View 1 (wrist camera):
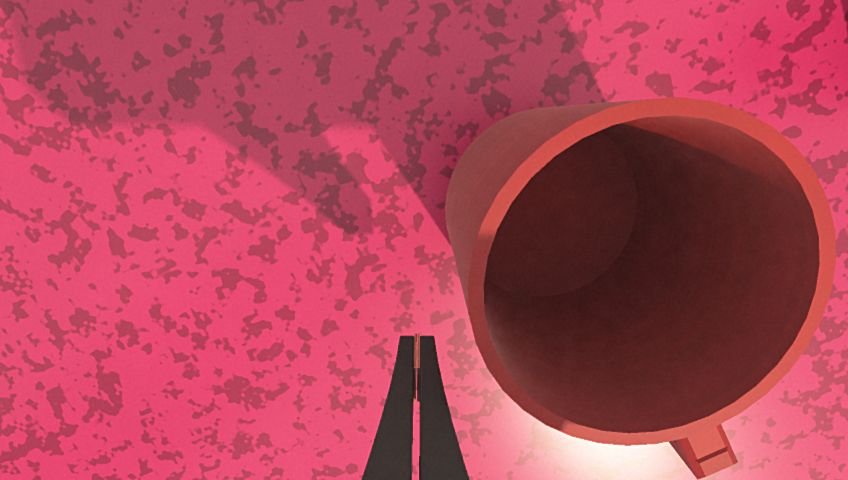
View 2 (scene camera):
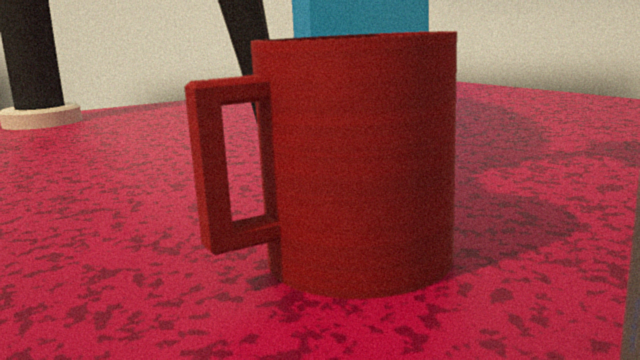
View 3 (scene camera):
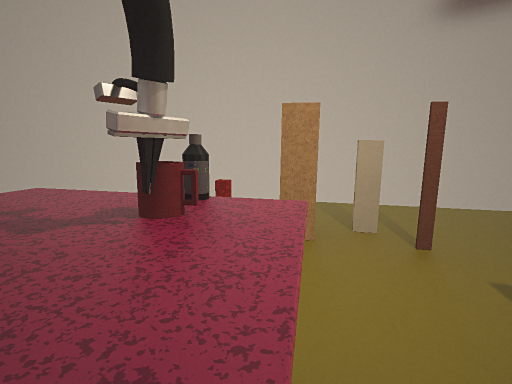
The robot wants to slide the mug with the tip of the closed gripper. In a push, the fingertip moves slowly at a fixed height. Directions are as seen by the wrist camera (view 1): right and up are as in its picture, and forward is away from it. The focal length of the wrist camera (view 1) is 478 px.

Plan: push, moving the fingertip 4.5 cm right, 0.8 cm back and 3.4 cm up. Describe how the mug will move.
It slides, and turns clockwise by about 10° (seen from above).

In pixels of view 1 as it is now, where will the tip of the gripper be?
(559, 246)

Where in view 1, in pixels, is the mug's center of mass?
(581, 247)

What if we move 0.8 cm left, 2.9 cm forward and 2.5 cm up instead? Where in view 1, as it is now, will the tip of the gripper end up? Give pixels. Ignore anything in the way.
(398, 269)

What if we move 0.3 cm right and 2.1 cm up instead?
(427, 285)
